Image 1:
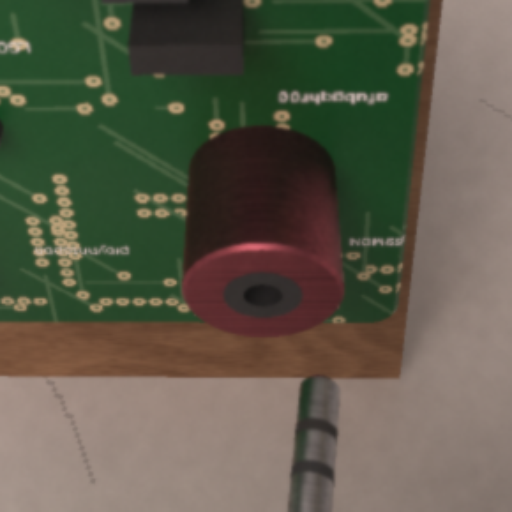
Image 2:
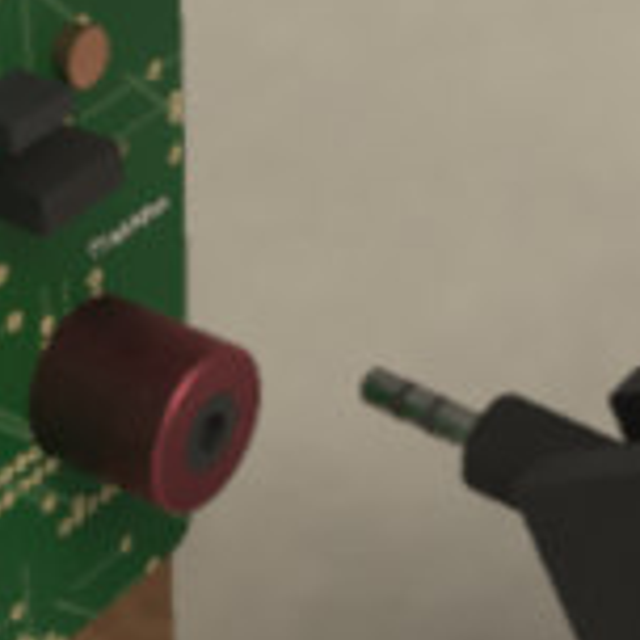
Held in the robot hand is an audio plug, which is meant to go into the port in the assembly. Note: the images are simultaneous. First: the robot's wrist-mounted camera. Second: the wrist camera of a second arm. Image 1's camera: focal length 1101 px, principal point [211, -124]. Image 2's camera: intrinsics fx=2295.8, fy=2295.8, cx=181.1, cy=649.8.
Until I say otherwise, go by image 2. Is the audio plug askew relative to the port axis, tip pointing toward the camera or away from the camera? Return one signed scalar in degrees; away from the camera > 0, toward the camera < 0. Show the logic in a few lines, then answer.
If it were straight, the audio plug would be seen about 64° from end-on
It's seen about 57° from end-on
Its rear end leans 64 - 57 = 7° toward the camera, so its tip points away from the camera
So: +7

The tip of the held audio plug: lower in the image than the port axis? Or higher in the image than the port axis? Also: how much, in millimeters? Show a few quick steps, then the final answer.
Tip at [368, 383], port at [211, 432]
Gap along the axis ≈ 13.5 mm
Pushed straight in, it lands at [243, 332]
Its miss has a component of 104.9 px up in the image
Scale that way ≈ 11.08 px/mm
Offset = 104.9 / 11.08 = 9.5 mm
So: 9.5 mm higher

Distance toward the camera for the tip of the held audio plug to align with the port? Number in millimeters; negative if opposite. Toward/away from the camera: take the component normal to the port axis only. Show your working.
Image 2: tip at [368, 383], port at [211, 432]
Image 1: tip at [320, 382], port at [262, 295]
Let g be the gap along the axis, d the offset away from image 2's camera, and s the offset downward in image 2
s ≈ -9.5 mm
In image 2 it looks 10.9 mm out along the axis: 0.88 g + 0.48 d + 0.01 s = 10.9
In image 1 it looks 4.9 mm across the axis (right is positive): 0.76 d - 0.65 s = 4.9
Solving: g = 13.4 mm, d = -1.7 mm
So: -1.7

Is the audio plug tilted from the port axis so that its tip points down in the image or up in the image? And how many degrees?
3° up

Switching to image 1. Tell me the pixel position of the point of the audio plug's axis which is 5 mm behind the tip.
[315, 439]

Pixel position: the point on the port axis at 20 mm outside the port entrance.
[264, 504]

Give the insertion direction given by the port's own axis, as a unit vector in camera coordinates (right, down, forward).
[0.03, -0.60, 0.80]

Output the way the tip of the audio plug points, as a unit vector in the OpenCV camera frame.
[0.16, -0.56, 0.81]

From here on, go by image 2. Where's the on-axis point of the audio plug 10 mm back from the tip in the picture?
[457, 424]

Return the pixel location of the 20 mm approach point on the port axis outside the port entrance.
[394, 512]

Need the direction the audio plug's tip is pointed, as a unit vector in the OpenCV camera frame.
[-0.71, -0.42, 0.56]

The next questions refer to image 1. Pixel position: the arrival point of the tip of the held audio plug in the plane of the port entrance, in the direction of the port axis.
[313, 247]

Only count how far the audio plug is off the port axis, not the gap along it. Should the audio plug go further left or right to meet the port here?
left

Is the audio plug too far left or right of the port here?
right
